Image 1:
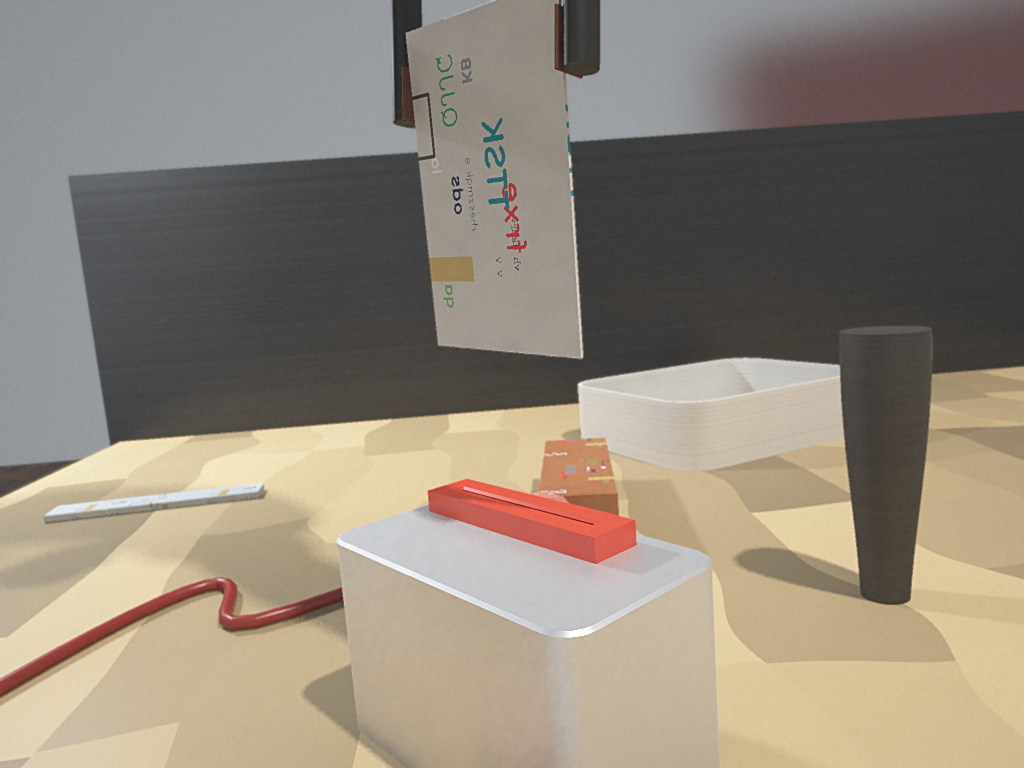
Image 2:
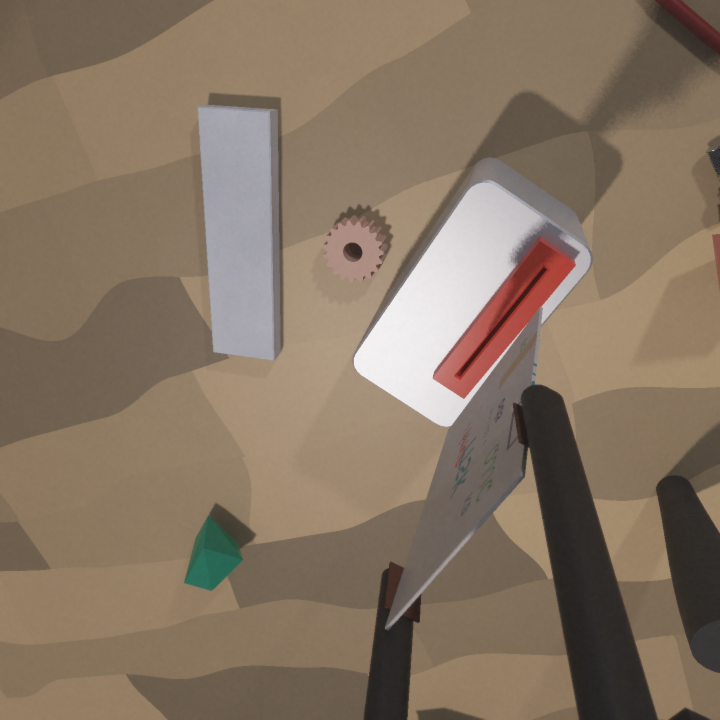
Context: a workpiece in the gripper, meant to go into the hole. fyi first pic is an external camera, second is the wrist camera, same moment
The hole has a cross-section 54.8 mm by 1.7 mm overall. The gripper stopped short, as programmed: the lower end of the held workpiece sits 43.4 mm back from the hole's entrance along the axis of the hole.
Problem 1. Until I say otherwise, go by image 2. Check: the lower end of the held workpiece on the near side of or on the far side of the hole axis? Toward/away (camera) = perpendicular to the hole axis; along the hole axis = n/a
near side
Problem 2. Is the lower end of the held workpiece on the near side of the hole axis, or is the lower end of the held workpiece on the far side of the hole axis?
near side
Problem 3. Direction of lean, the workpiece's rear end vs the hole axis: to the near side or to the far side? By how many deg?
far side, 0.8°
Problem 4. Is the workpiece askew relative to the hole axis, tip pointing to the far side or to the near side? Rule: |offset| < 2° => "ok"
ok
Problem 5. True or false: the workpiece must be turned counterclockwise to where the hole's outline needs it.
False
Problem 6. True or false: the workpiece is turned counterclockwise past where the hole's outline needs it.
True
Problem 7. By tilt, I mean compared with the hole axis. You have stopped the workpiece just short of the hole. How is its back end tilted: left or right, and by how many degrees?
Left, 4.3°
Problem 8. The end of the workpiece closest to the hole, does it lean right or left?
It leans right.
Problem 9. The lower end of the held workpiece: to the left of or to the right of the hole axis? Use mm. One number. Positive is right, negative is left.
-1.5
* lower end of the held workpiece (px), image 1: (504,351)
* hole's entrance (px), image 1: (521,503)
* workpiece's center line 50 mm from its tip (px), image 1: (487,159)
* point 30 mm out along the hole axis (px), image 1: (513,398)
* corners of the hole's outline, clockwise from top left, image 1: (460,488), (464,487), (594,521), (590,523)
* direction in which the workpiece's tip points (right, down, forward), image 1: [0.08, 0.97, 0.22]
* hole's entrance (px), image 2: (499,325)
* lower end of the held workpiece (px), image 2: (492,372)
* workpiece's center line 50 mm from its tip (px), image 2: (471,461)
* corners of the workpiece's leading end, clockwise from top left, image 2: (537,309), (540,311), (452,428), (450,426)
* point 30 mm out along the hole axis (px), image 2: (497,358)
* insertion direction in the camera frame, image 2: [0.21, -0.42, 0.88]
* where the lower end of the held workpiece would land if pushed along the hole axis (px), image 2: (495,322)
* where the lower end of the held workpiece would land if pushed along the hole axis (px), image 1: (515,505)
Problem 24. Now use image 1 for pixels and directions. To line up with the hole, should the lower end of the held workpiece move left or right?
right
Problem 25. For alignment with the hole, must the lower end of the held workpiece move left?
no
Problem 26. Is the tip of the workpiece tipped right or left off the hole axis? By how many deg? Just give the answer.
right, 0.4°
